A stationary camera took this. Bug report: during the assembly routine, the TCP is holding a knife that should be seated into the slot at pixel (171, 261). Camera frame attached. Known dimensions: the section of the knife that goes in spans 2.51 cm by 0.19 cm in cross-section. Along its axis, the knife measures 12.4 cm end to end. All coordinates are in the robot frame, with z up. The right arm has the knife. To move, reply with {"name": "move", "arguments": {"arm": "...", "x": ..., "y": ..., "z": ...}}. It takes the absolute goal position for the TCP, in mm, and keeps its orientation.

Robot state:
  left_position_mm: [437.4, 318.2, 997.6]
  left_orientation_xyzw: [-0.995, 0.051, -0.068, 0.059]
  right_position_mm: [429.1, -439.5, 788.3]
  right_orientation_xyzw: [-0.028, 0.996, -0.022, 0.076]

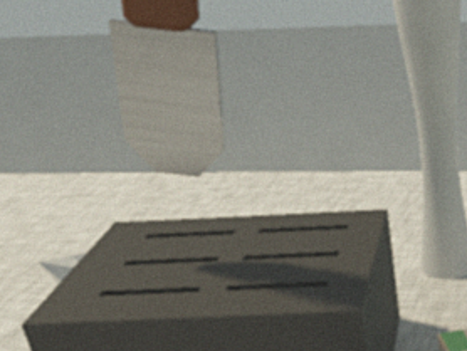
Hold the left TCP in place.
{"name": "move", "arguments": {"arm": "left", "x": 437.4, "y": 318.2, "z": 997.6}}
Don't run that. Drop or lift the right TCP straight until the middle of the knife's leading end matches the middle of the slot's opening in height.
{"name": "move", "arguments": {"arm": "right", "x": 429.1, "y": -439.5, "z": 765.3}}
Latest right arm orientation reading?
[-0.028, 0.996, -0.022, 0.076]
